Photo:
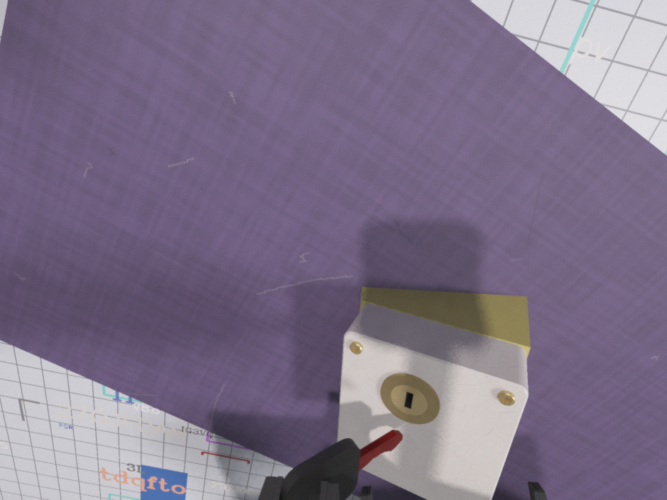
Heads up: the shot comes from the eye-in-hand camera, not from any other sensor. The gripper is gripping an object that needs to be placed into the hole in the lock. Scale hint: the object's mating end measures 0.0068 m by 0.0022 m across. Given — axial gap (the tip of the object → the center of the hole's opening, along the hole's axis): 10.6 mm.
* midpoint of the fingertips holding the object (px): [302, 486]
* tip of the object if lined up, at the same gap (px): [400, 423]
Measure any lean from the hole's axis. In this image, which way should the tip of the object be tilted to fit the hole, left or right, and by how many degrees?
Left, 32 degrees
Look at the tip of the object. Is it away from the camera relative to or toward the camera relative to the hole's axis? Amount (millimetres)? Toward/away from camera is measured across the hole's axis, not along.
away, 4.8 mm
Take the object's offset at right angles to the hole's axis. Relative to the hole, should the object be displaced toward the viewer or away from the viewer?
Toward the viewer
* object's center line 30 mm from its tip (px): [322, 484]
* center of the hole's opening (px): [408, 400]
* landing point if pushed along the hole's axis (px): [408, 410]
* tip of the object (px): [400, 435]
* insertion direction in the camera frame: [0.42, -0.35, 0.84]
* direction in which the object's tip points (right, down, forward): [0.84, -0.20, 0.51]
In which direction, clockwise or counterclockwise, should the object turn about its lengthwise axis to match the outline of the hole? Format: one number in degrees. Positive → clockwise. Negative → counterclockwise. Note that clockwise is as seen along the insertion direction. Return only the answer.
0
